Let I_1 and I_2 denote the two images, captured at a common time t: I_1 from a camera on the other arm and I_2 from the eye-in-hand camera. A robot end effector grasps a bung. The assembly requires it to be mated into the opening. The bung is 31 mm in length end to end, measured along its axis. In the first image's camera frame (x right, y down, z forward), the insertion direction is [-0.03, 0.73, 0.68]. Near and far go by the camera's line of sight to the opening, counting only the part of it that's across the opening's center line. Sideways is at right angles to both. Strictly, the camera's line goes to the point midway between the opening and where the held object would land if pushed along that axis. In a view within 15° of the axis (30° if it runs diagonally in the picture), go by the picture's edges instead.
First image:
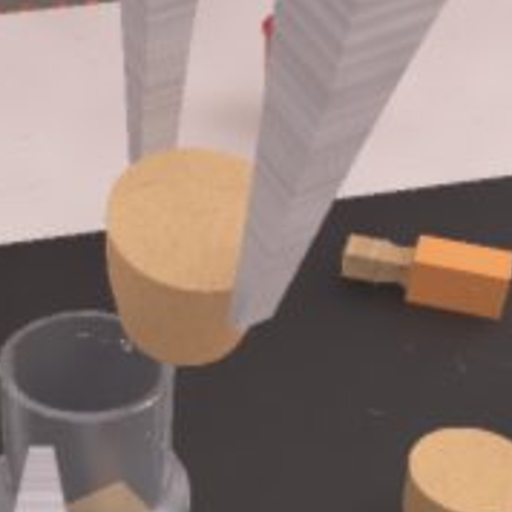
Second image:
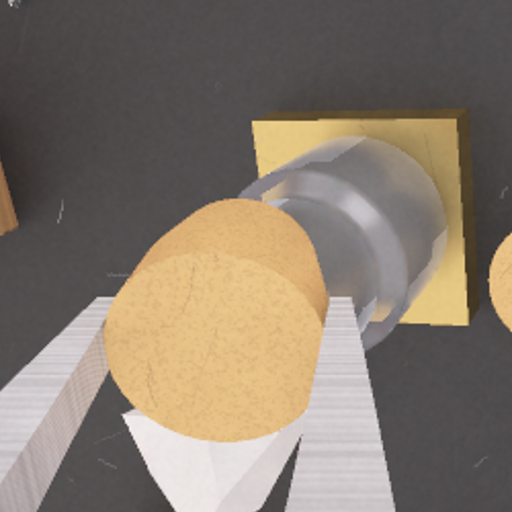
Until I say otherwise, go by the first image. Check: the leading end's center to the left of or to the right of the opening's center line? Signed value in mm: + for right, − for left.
20.9

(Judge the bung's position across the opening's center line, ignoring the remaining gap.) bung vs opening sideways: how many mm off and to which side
20.9 mm, right

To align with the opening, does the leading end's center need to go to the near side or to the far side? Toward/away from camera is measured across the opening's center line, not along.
Near side

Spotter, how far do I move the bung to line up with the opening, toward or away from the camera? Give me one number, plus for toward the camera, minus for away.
+2.7 mm

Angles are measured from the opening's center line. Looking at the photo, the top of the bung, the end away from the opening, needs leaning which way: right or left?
left

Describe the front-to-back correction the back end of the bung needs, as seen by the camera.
Leaning away from the camera

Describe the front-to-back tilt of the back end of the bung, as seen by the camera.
Leaning toward the camera

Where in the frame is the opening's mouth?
(86, 362)

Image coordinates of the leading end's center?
(183, 312)

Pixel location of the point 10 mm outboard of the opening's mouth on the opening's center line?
(85, 325)

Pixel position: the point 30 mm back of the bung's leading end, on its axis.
(198, 219)

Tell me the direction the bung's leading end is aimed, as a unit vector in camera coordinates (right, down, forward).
[-0.08, 0.49, 0.87]

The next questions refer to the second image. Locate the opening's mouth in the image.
(239, 330)

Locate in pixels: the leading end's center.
(244, 265)

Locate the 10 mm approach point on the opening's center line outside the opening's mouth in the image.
(217, 350)

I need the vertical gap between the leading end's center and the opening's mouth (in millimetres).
11.8 mm

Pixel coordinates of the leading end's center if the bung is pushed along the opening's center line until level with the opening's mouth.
(270, 246)

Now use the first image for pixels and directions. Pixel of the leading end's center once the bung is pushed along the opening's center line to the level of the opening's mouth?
(180, 356)

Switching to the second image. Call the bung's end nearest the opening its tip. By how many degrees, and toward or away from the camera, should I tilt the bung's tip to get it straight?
9 degrees, toward the camera.
